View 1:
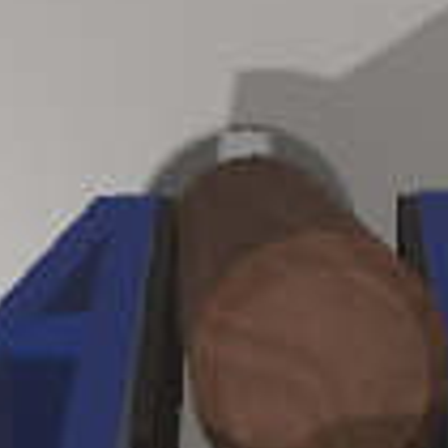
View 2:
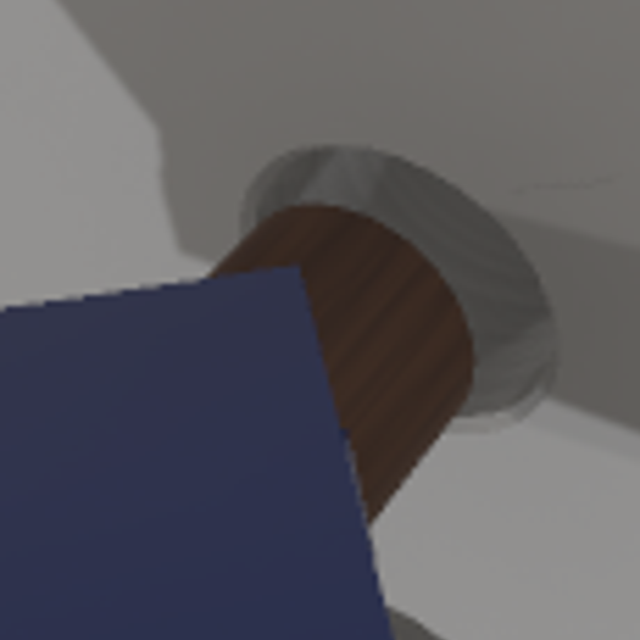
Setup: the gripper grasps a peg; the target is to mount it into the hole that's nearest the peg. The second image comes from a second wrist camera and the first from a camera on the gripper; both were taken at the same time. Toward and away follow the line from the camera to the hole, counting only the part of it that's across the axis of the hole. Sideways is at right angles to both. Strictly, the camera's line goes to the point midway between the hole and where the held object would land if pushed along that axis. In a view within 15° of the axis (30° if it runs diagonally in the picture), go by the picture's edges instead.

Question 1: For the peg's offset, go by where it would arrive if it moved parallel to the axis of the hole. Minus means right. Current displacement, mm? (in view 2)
0.8 mm

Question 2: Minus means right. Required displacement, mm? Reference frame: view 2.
-0.8 mm

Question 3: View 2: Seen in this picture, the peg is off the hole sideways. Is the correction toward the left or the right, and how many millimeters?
Toward the right, 0.8 mm

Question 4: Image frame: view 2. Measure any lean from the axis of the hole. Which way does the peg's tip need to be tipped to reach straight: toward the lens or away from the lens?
Toward the lens, by 5°.

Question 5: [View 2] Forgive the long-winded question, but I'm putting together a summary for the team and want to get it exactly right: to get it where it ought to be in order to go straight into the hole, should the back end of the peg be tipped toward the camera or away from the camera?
Away

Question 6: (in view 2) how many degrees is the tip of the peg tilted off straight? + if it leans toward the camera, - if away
-5°

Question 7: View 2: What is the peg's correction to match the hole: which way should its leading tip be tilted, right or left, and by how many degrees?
Left, 3 degrees
